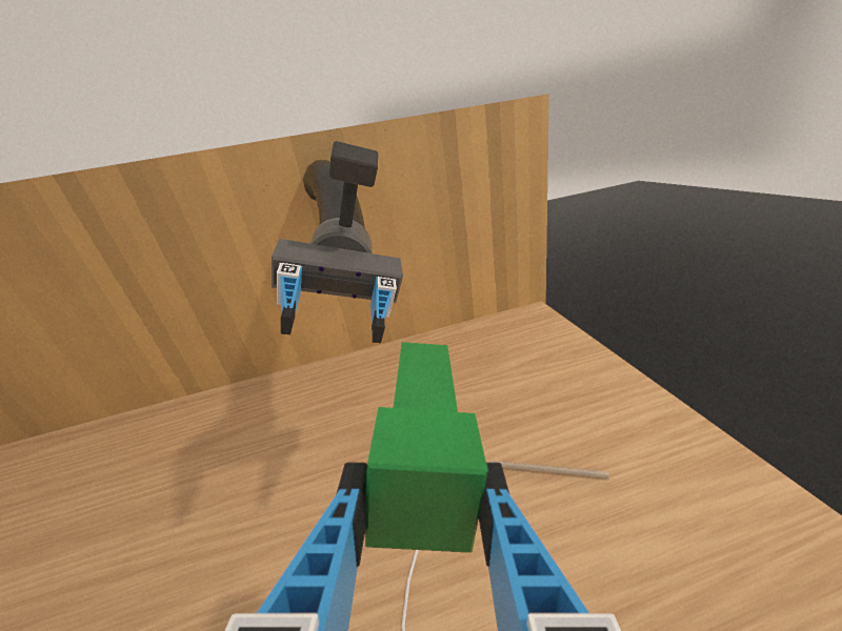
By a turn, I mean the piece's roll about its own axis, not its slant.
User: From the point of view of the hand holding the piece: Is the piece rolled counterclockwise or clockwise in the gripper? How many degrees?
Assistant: clockwise, 5°
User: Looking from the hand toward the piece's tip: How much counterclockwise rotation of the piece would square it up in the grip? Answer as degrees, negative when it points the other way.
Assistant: 5
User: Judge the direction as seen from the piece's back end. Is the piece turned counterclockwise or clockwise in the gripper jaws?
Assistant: clockwise
